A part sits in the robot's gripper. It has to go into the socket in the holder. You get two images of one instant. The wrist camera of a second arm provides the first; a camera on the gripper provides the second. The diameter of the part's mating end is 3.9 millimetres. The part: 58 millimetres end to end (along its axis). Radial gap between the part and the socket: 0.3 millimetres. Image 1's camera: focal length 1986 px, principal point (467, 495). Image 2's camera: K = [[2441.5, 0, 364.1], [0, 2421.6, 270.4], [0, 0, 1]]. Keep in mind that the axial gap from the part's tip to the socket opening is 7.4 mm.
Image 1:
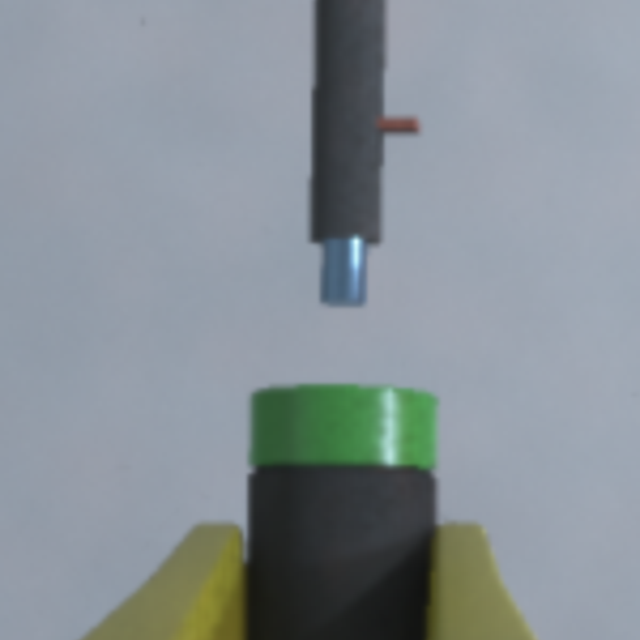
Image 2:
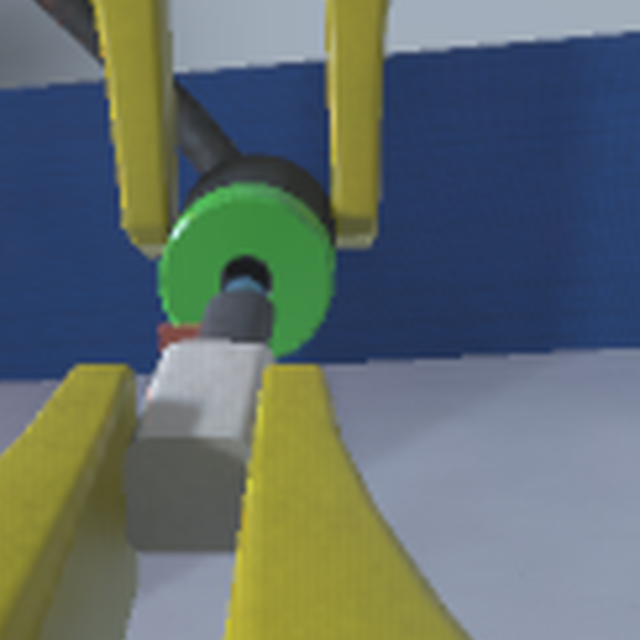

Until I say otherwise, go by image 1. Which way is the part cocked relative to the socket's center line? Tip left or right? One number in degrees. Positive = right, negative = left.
-0.4
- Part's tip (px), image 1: (343, 304)
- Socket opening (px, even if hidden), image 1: (344, 393)
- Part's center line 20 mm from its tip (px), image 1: (349, 64)
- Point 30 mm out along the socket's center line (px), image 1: (350, 34)
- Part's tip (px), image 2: (244, 299)
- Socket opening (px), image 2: (246, 281)
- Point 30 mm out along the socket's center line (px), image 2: (226, 363)
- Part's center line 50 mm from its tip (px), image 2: (200, 461)
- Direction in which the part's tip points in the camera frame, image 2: [0.01, -0.20, 0.98]
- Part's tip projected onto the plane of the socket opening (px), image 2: (248, 280)
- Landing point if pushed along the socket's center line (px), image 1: (342, 393)
